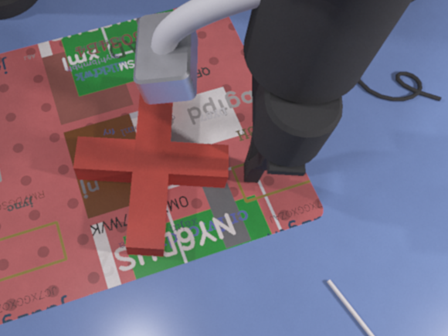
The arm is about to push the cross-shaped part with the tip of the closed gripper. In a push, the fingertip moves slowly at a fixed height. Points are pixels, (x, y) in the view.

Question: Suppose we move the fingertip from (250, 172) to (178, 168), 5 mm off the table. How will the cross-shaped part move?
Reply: It slides along with almost no turn.
